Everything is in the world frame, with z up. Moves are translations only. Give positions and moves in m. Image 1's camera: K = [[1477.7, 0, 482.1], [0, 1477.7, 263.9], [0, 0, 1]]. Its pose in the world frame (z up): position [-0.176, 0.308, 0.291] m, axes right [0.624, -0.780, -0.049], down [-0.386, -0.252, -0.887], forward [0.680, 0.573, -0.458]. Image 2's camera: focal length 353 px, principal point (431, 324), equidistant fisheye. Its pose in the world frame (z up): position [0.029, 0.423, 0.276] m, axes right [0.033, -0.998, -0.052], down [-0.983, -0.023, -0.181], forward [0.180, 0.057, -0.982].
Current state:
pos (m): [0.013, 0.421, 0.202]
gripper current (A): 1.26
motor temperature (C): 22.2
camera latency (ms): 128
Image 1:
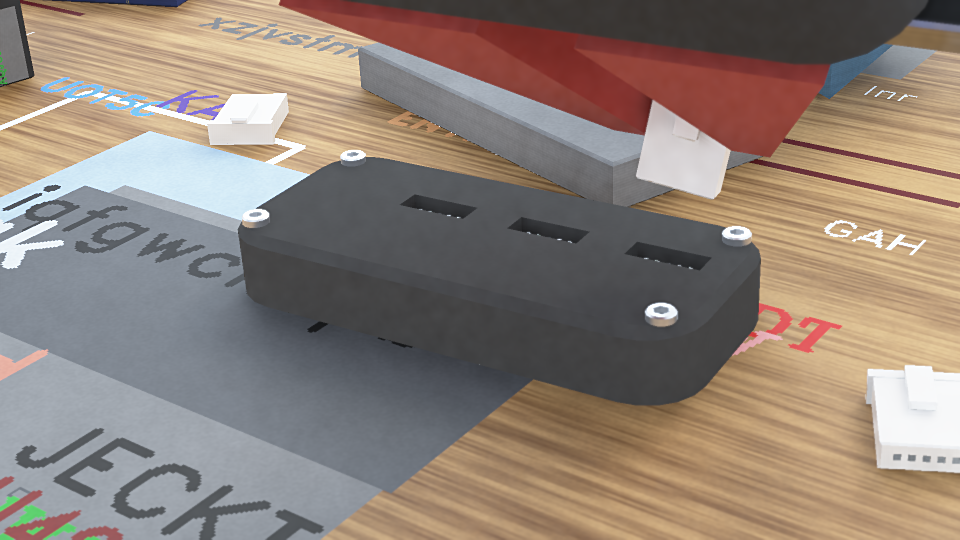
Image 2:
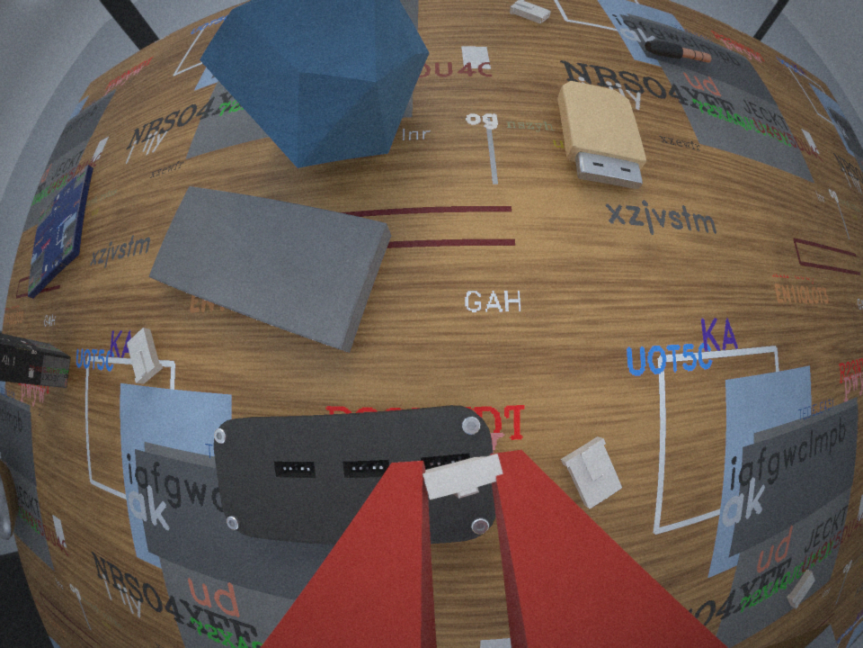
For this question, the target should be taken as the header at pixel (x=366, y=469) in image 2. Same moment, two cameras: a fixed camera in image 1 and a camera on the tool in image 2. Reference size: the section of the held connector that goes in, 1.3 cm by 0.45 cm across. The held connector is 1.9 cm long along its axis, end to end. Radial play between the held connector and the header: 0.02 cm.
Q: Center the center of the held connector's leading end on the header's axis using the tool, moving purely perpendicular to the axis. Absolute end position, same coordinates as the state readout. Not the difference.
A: [0.009, 0.445, 0.202]

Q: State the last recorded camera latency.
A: 128 ms

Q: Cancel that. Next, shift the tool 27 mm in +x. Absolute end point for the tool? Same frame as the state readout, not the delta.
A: [0.040, 0.421, 0.202]
